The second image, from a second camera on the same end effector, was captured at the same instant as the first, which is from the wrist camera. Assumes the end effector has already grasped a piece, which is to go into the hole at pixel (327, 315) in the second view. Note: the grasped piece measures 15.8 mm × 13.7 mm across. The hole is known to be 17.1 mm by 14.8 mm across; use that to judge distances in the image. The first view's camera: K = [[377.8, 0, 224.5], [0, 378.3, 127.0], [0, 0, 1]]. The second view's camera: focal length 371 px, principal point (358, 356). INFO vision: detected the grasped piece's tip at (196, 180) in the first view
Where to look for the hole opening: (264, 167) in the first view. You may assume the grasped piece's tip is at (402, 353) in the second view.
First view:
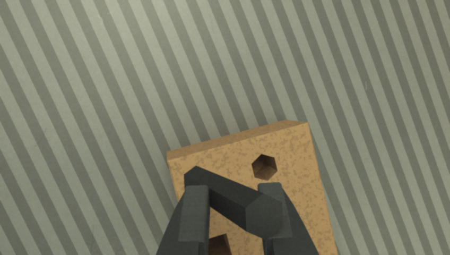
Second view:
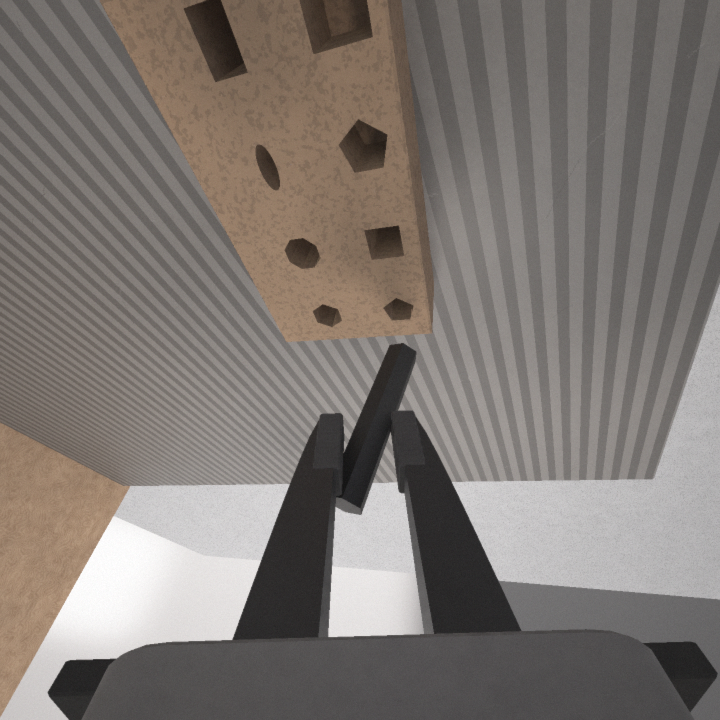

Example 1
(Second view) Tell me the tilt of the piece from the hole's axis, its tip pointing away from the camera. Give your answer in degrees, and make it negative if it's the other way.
-3
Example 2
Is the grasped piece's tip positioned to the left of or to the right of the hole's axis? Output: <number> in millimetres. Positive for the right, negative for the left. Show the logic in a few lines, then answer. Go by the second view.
Tip at (402, 353), hole at (327, 315)
Gap along the axis ≈ 22.6 mm
Pushed straight in, it lands at (405, 322)
Its miss has a component of 78.0 px to the right
Scale that way ≈ 1.84 px/mm
Offset = 78.0 / 1.84 = 42.4 mm
=> 42.4
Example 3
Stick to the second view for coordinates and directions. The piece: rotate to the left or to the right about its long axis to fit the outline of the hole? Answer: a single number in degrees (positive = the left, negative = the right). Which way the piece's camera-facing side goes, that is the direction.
12
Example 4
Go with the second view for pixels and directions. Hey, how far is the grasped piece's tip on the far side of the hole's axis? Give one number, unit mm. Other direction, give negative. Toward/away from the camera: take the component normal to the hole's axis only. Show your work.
The second view: tip at (402, 353), hole at (327, 315)
The first view: tip at (196, 180), hole at (264, 167)
Let g be the gap along the axis, d the offset away from the second view's camera, and s the offset to the right in the second view
s ≈ 42.4 mm
In the second view it looks 6.5 mm out along the axis: 0.71 g + 0.7 d - 0.1 s = 6.5
In the first view it looks 24.5 mm across the axis (down is positive): -0.91 d + 0.42 s = 24.5
Solving: g = 22.4 mm, d = -7.4 mm
=> -7.4
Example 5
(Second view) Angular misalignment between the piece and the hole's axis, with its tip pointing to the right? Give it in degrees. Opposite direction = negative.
11
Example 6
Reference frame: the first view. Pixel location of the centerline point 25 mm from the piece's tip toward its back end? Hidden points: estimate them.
(212, 188)
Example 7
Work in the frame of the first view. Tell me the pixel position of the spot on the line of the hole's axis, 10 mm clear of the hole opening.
(269, 170)
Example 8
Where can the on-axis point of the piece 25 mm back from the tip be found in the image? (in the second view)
(387, 393)
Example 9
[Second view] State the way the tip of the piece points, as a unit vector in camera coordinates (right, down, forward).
[0.35, -0.73, 0.58]
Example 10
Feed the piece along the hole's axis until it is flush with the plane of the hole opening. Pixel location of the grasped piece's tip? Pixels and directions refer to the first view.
(193, 172)
